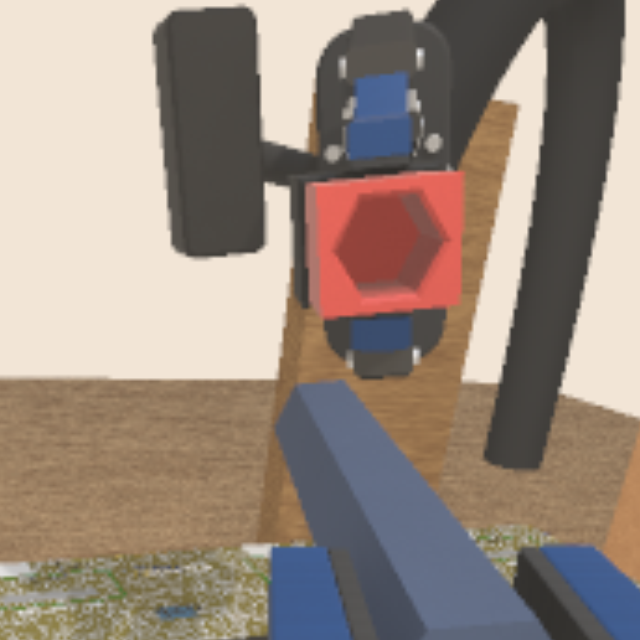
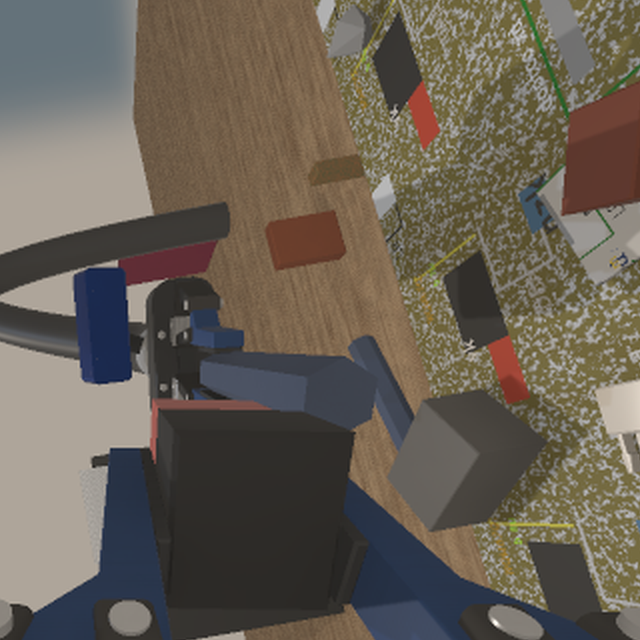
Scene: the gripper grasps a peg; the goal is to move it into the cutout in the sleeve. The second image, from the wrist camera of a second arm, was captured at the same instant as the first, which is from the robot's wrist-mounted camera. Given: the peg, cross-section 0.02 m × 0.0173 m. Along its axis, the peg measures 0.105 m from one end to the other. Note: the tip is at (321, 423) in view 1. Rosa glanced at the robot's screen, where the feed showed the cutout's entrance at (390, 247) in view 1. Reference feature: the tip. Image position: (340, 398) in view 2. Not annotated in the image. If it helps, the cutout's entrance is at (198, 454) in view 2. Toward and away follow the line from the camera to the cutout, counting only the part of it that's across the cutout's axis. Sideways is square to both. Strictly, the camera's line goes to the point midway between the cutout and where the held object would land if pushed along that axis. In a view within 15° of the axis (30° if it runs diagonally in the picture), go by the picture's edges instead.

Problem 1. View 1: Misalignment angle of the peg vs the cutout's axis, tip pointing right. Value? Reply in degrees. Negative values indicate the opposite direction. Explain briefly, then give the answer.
Tip at (321, 423)
50 mm back along its center line: (366, 504)
If it were straight, that would be at (359, 513)
The difference has a component of 6.5 px right
At about 6.42 px/mm, that's 6.5 / 6.42 = 1.0 mm
Its back end leans asin(1.0 / 50) = 1° that way, so its tip points left
=> -1
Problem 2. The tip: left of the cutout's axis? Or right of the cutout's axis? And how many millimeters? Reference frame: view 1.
11.3 mm left
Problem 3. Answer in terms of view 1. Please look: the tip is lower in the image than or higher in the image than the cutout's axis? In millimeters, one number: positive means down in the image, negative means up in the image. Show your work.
Tip at (321, 423), cutout at (390, 247)
Gap along the axis ≈ 0.5 mm
Pushed straight in, it lands at (320, 422)
Its miss has a component of 175.0 px down in the image
Scale that way ≈ 5.01 px/mm
Offset = 175.0 / 5.01 = 34.9 mm
=> 34.9
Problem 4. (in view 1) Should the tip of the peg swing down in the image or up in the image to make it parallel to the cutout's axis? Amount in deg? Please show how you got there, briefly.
Tip at (321, 423)
50 mm back along its center line: (366, 504)
If it were straight, that would be at (359, 513)
The difference has a component of 9.3 px up in the image
At about 5.97 px/mm, that's 9.3 / 5.97 = 1.6 mm
Its back end leans asin(1.6 / 50) = 2° that way, so its tip points down in the image
=> 2° up
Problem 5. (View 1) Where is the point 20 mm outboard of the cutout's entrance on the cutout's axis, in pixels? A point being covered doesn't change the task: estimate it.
(413, 258)
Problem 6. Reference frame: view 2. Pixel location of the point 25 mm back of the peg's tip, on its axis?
(294, 388)
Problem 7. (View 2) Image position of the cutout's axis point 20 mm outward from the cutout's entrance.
(184, 436)
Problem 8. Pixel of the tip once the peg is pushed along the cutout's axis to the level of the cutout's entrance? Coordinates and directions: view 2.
(341, 398)
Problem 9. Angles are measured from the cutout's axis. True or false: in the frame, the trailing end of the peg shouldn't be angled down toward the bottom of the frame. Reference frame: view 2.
True
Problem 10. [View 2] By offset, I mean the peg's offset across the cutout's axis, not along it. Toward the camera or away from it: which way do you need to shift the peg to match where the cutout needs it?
Toward
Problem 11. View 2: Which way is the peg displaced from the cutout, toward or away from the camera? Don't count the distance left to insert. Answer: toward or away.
away
